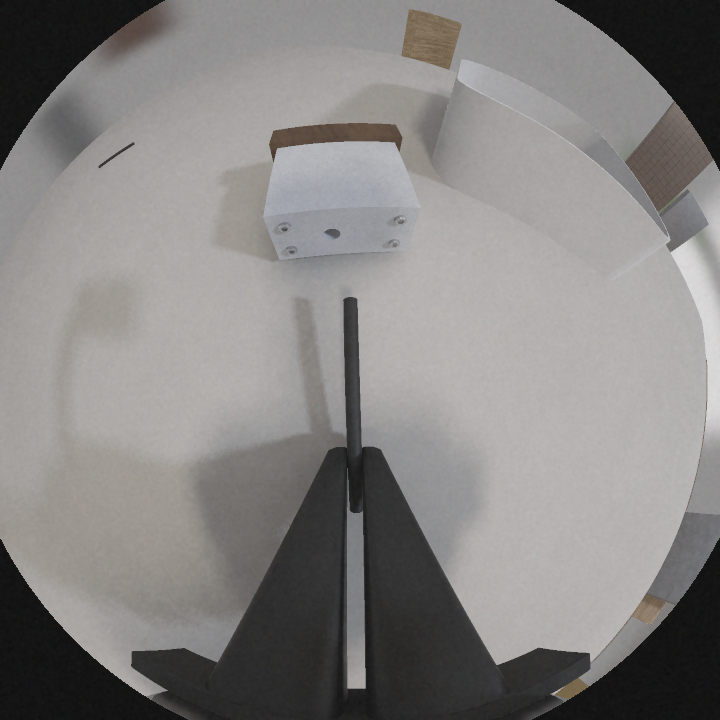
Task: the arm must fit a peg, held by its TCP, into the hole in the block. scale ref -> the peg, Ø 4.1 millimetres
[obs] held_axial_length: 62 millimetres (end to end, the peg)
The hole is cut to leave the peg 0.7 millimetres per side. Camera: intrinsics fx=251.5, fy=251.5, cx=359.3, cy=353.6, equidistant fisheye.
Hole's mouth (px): [331, 234]
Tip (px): [350, 299]
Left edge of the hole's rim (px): [323, 235]
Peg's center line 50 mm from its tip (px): [355, 474]
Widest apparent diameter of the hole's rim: 17 px
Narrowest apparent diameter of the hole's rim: 11 px
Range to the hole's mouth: 8.4 cm
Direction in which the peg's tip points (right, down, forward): [-0.03, -0.99, 0.12]
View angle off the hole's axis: 49 degrees
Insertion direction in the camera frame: [-0.10, -0.97, 0.23]
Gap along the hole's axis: 2.4 cm
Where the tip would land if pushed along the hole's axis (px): [344, 236]

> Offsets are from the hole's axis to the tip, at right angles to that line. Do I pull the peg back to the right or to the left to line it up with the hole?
left

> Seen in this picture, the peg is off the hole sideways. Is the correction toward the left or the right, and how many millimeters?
Toward the left, 4 mm

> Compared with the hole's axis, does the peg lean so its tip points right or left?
Right

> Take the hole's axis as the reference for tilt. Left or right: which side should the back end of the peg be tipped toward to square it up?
Right

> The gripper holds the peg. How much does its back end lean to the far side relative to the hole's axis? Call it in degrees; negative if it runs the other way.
7

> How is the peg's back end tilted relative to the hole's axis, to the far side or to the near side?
Far side

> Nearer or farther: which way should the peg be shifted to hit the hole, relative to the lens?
Nearer

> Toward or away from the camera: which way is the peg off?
Away from the camera
